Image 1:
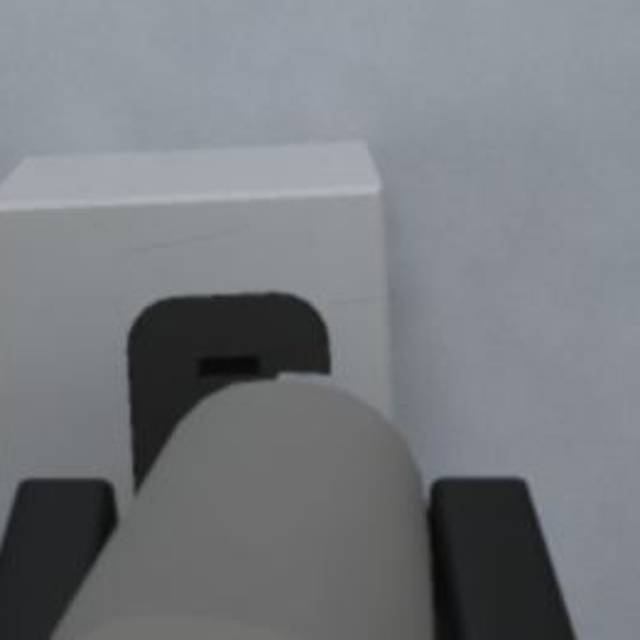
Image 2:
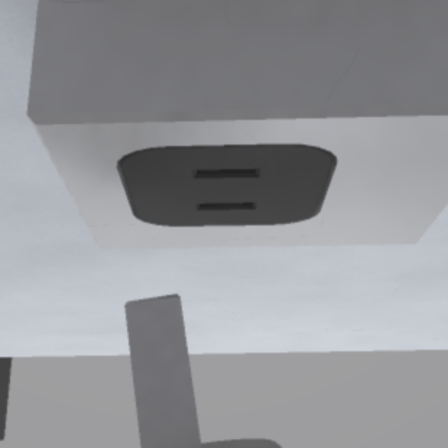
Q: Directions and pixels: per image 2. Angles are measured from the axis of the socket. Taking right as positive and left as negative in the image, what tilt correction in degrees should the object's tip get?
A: 8.1°
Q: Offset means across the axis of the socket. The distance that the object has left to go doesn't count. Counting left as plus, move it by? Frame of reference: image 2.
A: -8.9 mm
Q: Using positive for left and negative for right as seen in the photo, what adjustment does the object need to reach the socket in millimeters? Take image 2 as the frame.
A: -8.9 mm
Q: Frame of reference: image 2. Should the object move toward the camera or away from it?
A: toward
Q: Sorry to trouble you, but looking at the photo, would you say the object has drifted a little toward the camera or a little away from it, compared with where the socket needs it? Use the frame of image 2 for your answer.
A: away
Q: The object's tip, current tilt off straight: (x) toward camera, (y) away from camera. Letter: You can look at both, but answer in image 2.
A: x
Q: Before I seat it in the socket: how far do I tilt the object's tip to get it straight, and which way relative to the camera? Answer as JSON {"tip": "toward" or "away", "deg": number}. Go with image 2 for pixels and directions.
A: {"tip": "away", "deg": 8.4}
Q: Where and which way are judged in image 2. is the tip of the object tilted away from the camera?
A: no
